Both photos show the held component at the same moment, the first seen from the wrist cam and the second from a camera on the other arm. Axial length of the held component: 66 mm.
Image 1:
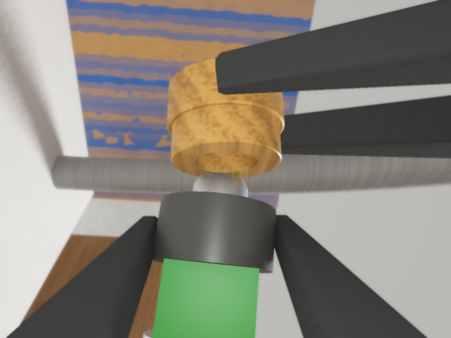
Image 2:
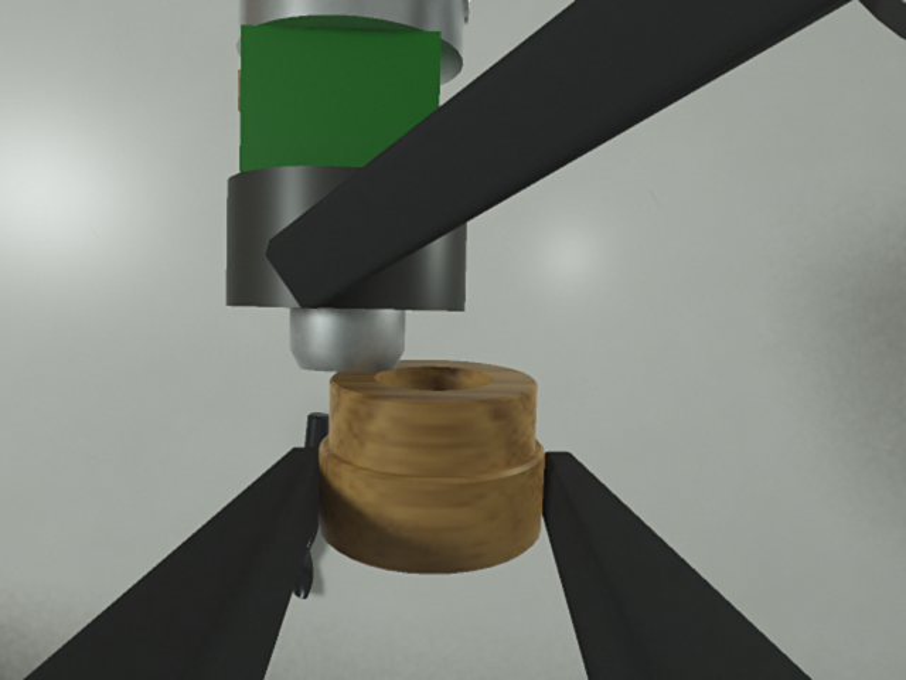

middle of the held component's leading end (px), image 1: (221, 179)
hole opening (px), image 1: (226, 162)
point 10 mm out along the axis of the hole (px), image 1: (226, 196)
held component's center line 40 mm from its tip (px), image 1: (207, 310)
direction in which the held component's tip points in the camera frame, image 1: [0.10, -0.94, 0.32]
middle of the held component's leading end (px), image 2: (347, 368)
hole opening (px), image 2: (434, 377)
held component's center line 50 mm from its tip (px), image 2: (352, 44)
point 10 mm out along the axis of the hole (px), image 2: (435, 313)
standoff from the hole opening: 1 mm
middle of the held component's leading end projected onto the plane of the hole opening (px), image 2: (347, 374)
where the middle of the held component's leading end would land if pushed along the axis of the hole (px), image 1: (221, 176)

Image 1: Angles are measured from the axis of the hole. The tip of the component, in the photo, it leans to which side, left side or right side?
right

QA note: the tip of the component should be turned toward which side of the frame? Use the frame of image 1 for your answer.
Left

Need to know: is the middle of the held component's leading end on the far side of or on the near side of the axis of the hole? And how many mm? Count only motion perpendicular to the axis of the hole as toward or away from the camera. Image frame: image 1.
far side, 14 mm

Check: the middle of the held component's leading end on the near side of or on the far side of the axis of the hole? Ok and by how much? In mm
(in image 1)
far side, 14 mm

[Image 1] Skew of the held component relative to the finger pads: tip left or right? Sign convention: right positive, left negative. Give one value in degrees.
6
